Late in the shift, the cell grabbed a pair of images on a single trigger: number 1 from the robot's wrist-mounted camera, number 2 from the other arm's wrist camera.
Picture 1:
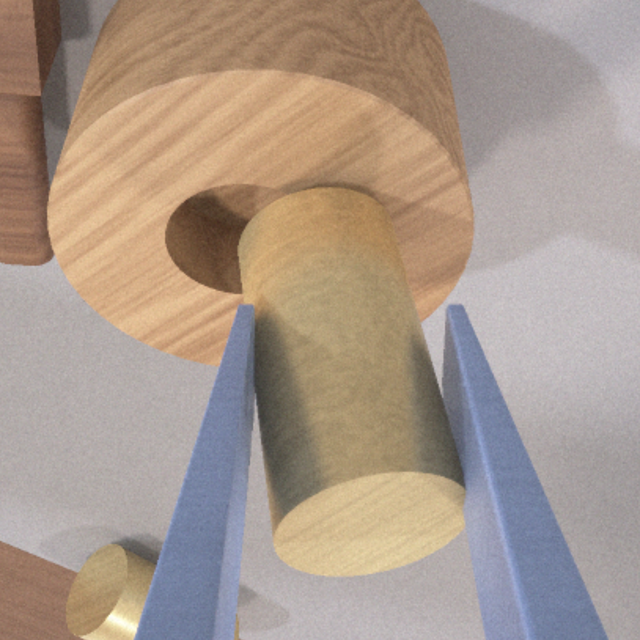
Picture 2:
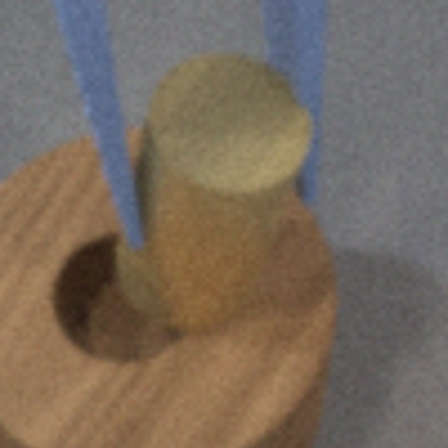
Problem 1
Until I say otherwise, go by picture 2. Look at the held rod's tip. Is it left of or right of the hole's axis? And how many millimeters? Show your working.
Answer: Tip at [186, 265], hole at [125, 296]
Gap along the axis ≈ 2.3 mm
Pushed straight in, it lands at [186, 271]
Its miss has a component of 63.1 px right
Scale that way ≈ 5.27 px/mm
Offset = 63.1 / 5.27 = 12.0 mm
Answer: 12.0 mm right

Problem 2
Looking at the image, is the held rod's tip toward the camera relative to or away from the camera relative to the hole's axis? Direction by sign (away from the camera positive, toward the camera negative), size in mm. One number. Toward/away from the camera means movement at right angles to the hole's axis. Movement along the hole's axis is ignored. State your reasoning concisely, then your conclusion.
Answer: Picture 2: tip at [186, 265], hole at [125, 296]
Picture 1: tip at [316, 243], hole at [244, 241]
Let g be the gap along the axis, d the offset away from picture 2's camera, and s the offset to the right in picture 2
s ≈ 12.0 mm
In picture 2 it looks 4.6 mm out along the axis: 0.45 g + 0.89 d - 0.04 s = 4.6
In picture 1 it looks -0.6 mm out along the axis: 0.73 g - 0.68 d + 0.08 s = -0.6
Solving: g = 2.2 mm, d = 4.6 mm
Answer: 4.6
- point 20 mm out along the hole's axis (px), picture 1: [236, 333]
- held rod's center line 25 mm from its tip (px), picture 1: [341, 365]
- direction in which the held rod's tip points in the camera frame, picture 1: [-0.17, -0.63, 0.76]
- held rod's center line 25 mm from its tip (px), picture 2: [206, 199]
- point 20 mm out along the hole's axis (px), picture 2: [120, 247]
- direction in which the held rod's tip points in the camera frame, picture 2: [-0.12, 0.55, 0.83]
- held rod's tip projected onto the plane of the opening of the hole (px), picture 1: [316, 234]

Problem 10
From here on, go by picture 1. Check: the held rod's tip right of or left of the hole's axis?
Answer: right

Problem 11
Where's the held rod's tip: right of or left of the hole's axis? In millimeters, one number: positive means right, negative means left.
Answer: 12.5

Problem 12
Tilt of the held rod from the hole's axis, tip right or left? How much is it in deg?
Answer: 9° left
